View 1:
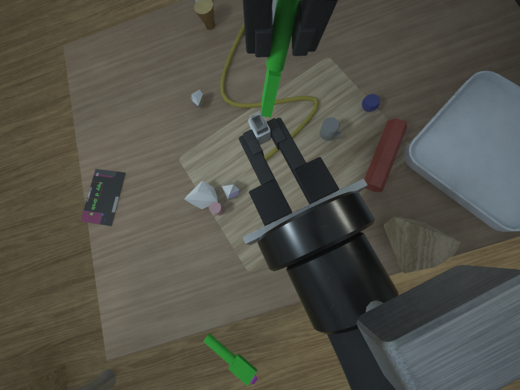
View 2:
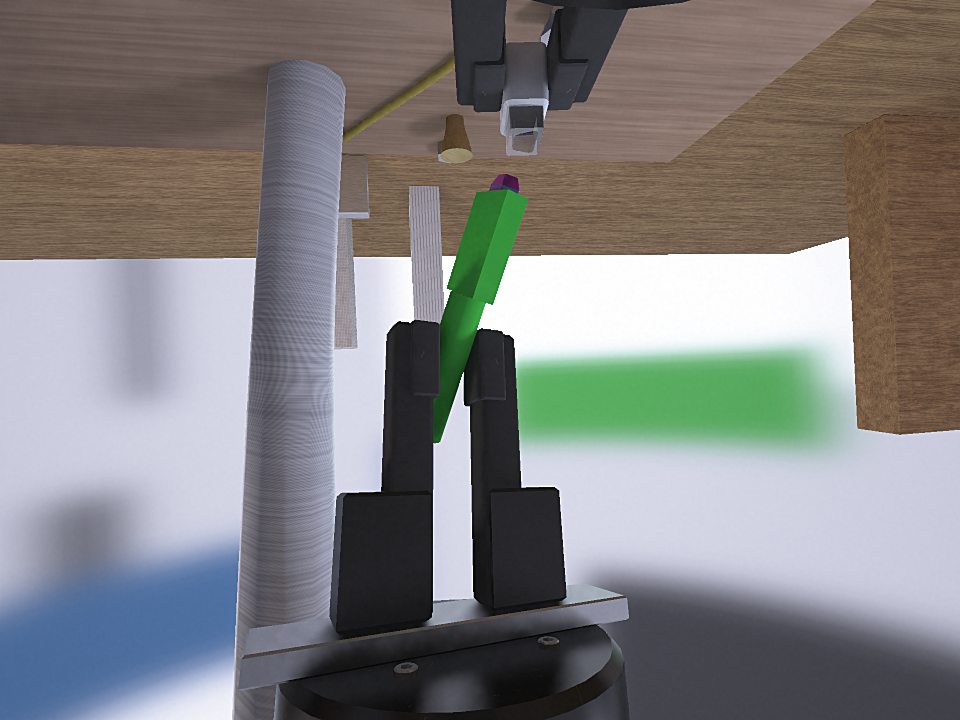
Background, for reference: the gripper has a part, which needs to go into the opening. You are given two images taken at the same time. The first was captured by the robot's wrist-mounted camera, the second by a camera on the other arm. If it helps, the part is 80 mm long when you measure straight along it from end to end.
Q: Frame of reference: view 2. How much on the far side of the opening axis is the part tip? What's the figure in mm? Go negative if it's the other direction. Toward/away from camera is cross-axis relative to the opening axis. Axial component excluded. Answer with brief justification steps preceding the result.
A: View 2: tip at (507, 176), opening at (524, 142)
View 1: tip at (265, 112), opening at (258, 121)
Let g be the gap along the axis, d the offset away from view 2's camera, and s the offset to the right in view 2
s ≈ -5.3 mm
In view 2 it looks 8.3 mm out along the axis: 0.88 g + 0.48 d + 0.01 s = 8.3
In view 1 it looks 4.4 mm out along the axis: 0.46 g + 0.83 d - 0.32 s = 4.4
Solving: g = 11.1 mm, d = -2.9 mm
Answer: -2.9
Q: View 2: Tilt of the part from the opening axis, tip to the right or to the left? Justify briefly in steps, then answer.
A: Tip at (507, 176)
50 mm back along its center line: (453, 342)
If it were straight, that would be at (513, 352)
The difference has a component of 62.4 px to the left
At about 3.43 px/mm, that's 62.4 / 3.43 = 18.2 mm
Its tail end leans asin(18.2 / 50) = 21° that way, so its tip points to the right
Answer: right
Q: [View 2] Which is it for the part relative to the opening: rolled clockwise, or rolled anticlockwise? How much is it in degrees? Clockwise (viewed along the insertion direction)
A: clockwise, 28 degrees
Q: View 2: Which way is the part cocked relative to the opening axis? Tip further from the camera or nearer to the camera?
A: nearer
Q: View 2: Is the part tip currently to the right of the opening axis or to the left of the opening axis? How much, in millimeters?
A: left, 5.3 mm
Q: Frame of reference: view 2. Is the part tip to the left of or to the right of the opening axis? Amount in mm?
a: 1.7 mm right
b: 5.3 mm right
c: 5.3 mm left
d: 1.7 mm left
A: c
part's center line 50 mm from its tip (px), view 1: (280, 39)
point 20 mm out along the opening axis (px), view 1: (255, 107)
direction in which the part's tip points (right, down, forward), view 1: [-0.14, 0.48, 0.87]
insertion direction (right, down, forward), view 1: [0.09, 0.17, 0.98]
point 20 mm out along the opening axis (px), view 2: (527, 210)
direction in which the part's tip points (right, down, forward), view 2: [0.31, -0.94, -0.15]
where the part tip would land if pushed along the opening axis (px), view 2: (505, 138)
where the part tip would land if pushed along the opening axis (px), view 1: (266, 120)
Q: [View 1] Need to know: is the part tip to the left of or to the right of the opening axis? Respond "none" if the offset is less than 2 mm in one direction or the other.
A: right
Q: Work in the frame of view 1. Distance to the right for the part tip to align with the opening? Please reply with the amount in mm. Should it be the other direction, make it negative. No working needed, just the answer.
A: -6.1
